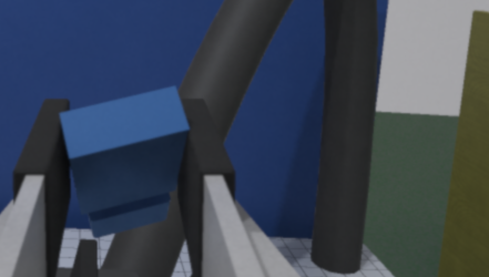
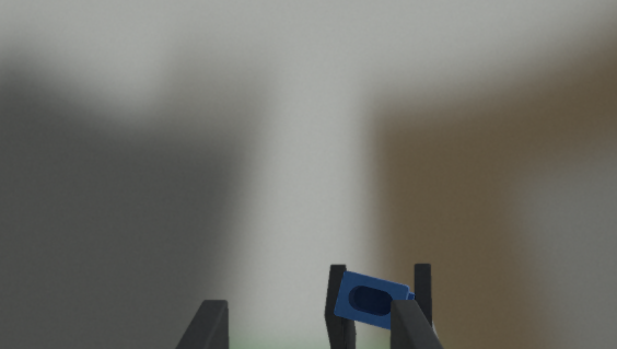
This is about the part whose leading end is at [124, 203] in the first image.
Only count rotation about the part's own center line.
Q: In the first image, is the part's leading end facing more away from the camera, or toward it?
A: away

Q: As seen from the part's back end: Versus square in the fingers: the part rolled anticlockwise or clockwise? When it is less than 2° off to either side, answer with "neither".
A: anticlockwise

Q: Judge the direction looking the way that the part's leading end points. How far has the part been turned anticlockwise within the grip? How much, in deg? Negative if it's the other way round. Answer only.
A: 14.4
